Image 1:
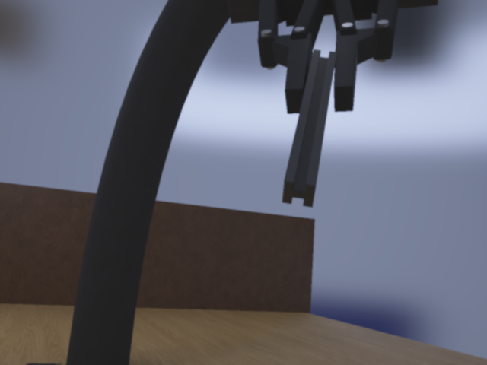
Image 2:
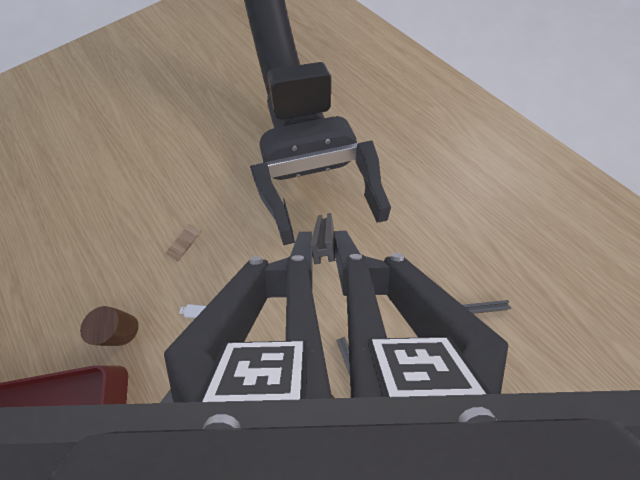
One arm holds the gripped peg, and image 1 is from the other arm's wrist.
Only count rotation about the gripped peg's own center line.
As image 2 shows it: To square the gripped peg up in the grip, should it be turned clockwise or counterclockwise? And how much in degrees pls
clockwise, 10 degrees
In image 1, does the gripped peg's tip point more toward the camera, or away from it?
toward
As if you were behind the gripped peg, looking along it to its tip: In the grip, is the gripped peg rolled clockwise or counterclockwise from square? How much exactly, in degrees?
counterclockwise, 10 degrees
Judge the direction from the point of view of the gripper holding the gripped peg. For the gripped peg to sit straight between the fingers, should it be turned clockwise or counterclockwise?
clockwise
